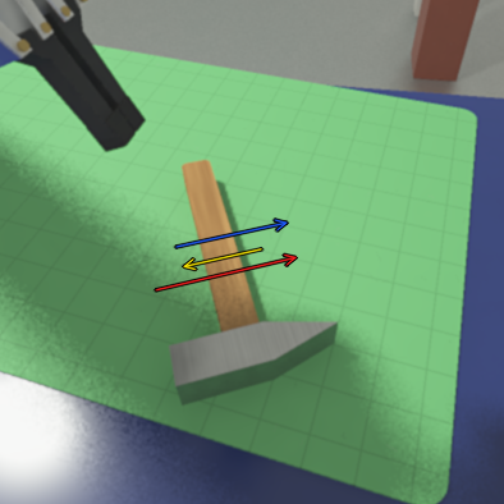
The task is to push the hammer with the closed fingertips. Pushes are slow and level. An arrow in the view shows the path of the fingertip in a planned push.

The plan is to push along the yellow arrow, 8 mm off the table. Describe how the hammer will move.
It slides, and turns counterclockwise by about 35° (seen from above).
